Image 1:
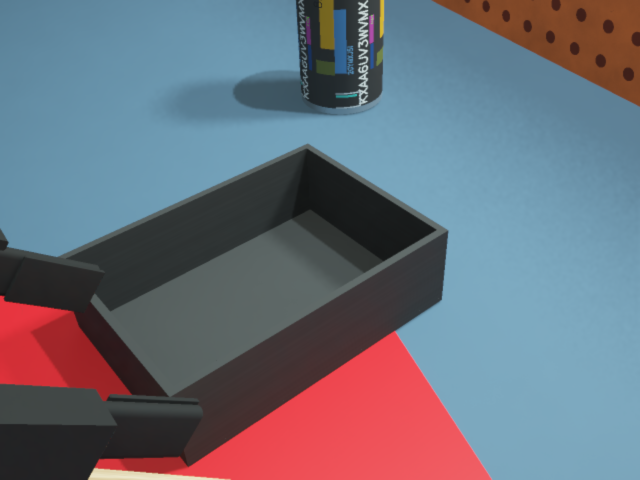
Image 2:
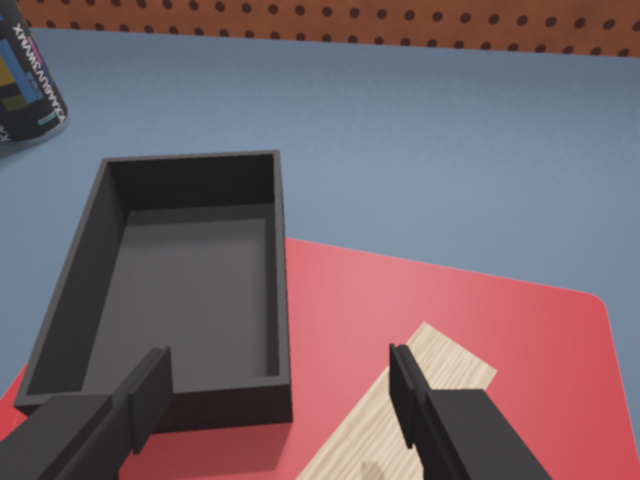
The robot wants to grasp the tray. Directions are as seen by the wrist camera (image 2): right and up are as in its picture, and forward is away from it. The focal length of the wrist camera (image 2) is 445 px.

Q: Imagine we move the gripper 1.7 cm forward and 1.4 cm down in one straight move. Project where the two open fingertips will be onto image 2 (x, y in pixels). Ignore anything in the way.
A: [185, 394] and [381, 391]

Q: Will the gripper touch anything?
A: No

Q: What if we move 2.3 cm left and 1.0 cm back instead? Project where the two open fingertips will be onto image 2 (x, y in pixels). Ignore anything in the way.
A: [94, 380] and [326, 376]

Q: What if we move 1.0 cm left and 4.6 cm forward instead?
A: [184, 342] and [353, 340]

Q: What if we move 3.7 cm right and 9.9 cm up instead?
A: [275, 100] and [490, 99]
